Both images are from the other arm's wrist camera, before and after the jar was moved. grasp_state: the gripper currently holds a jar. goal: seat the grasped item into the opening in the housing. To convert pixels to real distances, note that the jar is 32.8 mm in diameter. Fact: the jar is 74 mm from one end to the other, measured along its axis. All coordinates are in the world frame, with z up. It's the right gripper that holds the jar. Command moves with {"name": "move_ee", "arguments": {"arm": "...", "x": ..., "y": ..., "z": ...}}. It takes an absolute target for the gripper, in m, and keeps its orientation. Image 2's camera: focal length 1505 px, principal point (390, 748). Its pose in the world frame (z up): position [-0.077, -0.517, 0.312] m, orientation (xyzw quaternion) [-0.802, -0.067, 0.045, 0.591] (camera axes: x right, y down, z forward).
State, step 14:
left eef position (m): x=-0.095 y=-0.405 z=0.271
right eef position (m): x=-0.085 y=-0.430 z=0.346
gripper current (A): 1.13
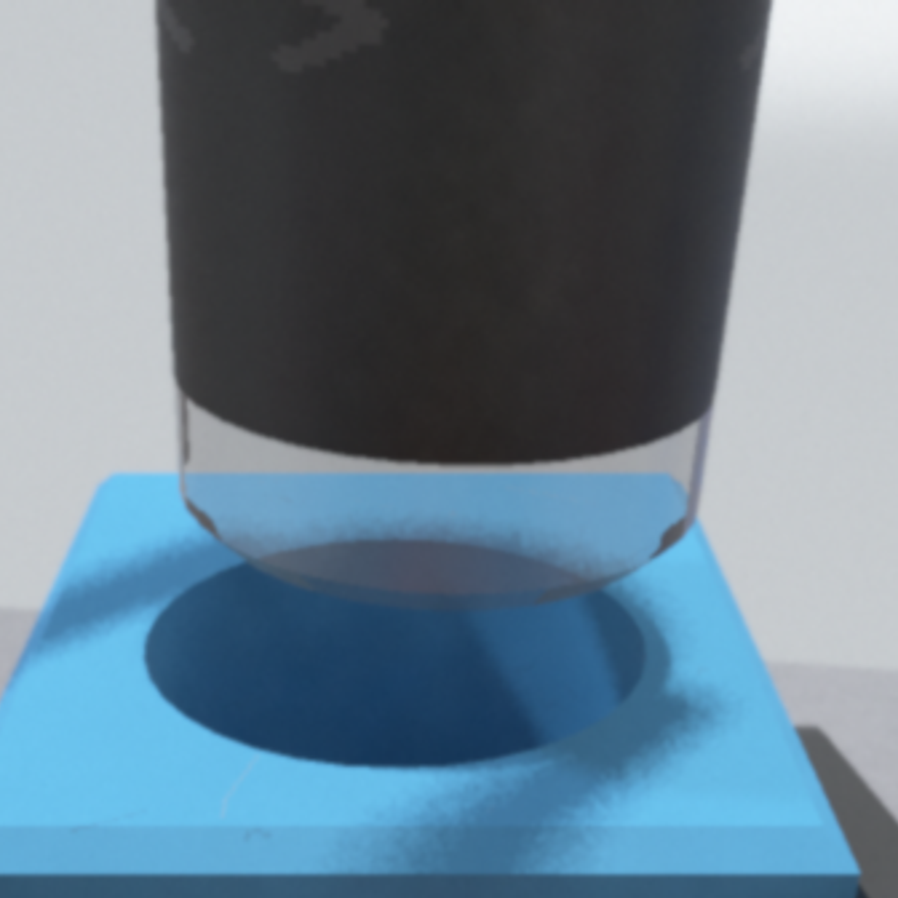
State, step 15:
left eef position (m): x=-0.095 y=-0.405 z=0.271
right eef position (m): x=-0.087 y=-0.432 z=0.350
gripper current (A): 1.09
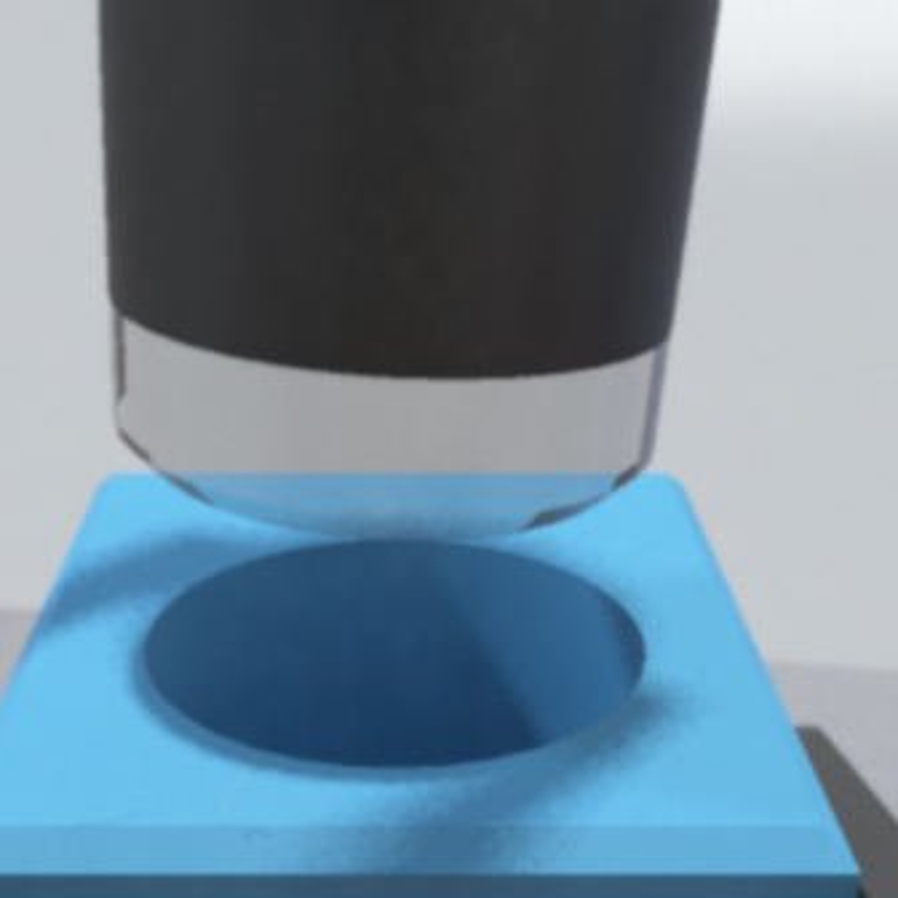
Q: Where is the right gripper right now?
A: x=-0.087 y=-0.432 z=0.350

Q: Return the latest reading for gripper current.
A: 1.09 A
